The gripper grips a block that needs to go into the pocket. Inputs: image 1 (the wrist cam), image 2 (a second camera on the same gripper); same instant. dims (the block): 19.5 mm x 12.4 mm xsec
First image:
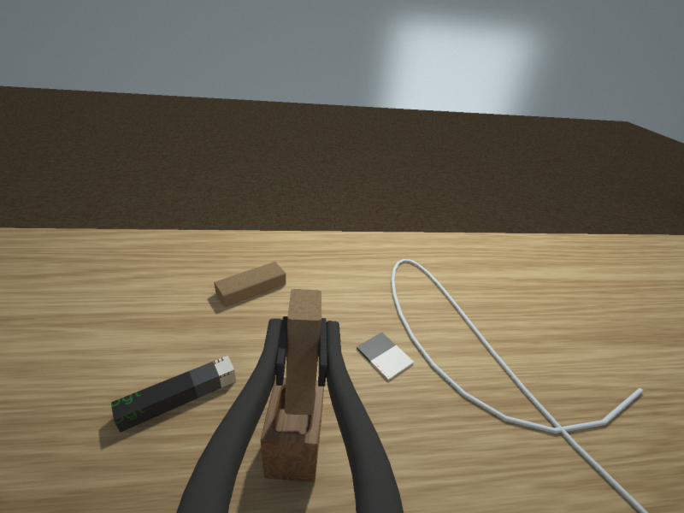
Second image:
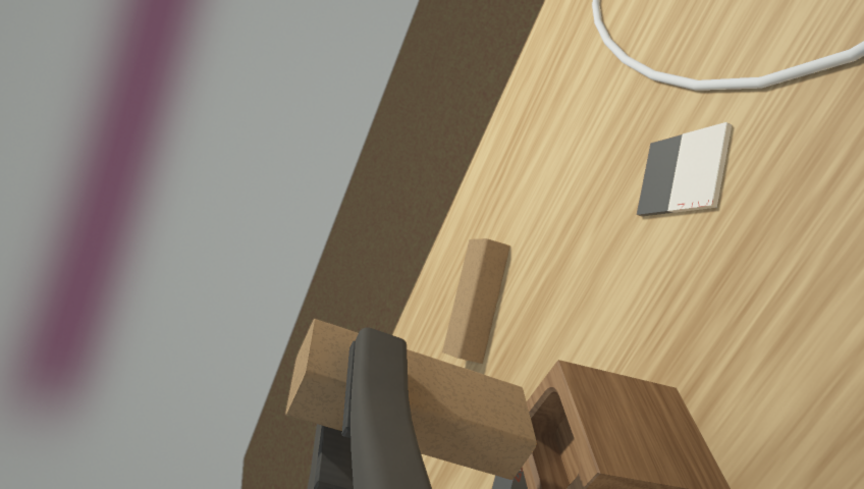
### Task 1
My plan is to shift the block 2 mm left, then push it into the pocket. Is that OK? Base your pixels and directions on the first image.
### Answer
Not yet. Tilt the block's rear end 7° toward the camera, pivoting on its tip. Twist it 5° clockwise, as seen from its rear end. Then make that move, and slide it straight in.
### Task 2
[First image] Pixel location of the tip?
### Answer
(300, 396)
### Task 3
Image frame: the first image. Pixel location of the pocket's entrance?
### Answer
(294, 407)
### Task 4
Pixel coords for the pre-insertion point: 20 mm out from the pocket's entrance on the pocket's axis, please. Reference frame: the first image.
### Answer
(294, 382)
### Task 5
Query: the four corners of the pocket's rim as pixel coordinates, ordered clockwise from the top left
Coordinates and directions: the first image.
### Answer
(282, 384), (314, 387), (308, 433), (272, 430)
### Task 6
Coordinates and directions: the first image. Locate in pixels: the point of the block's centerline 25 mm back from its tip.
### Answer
(302, 355)
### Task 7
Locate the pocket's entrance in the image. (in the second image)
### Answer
(548, 444)
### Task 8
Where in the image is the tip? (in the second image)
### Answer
(516, 431)
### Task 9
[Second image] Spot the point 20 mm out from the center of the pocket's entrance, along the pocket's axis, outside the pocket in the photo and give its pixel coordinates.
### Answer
(474, 430)
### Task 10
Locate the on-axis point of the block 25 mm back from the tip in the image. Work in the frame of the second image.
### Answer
(418, 401)
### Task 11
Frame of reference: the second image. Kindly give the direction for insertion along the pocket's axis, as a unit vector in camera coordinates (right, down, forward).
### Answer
[0.90, 0.26, 0.34]
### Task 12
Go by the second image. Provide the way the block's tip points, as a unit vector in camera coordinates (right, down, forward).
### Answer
[0.91, 0.34, 0.25]
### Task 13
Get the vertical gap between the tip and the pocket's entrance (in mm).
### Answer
10
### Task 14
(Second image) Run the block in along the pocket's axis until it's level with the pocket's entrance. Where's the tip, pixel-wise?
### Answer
(553, 438)
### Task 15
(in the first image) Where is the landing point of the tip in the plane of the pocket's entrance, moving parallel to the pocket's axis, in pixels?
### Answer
(299, 408)
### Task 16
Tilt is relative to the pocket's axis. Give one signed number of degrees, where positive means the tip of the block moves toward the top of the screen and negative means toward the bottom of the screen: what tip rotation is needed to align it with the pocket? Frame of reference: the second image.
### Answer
6
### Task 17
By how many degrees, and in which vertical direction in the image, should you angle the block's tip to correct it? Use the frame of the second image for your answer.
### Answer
6° up
